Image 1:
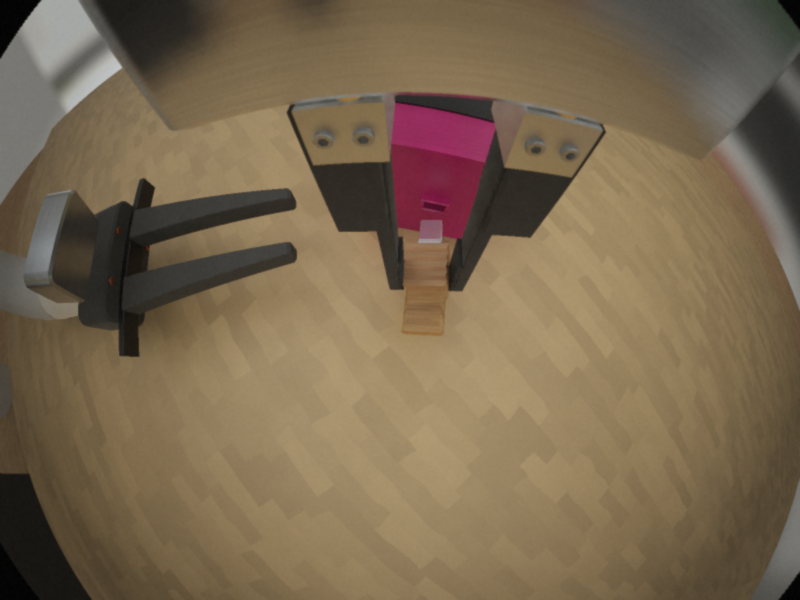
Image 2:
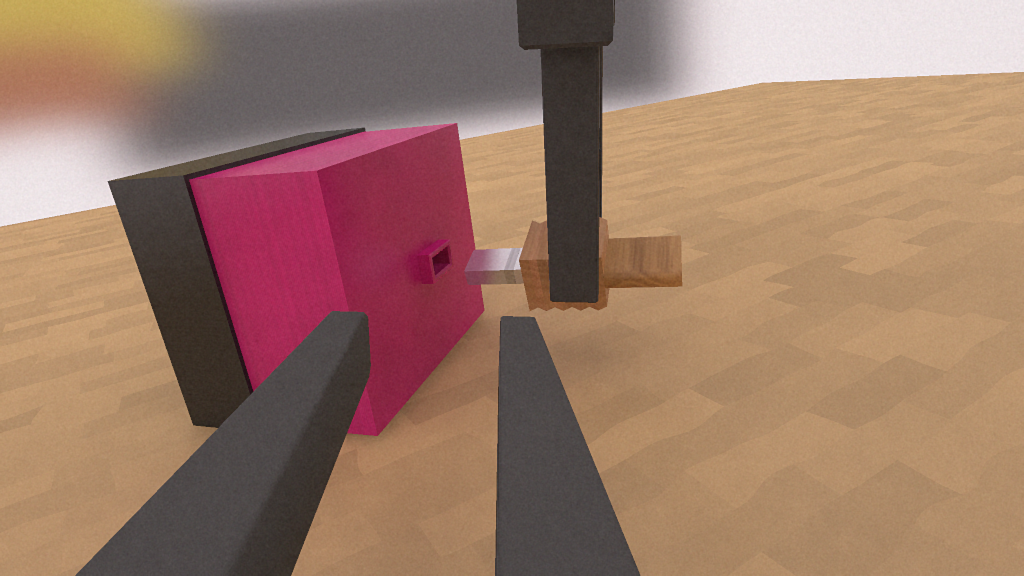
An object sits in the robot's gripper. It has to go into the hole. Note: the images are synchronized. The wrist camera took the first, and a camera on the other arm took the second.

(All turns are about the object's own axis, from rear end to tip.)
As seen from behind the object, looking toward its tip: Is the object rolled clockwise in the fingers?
No
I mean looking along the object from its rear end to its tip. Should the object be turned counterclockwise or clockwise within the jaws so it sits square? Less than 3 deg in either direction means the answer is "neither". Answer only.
Clockwise
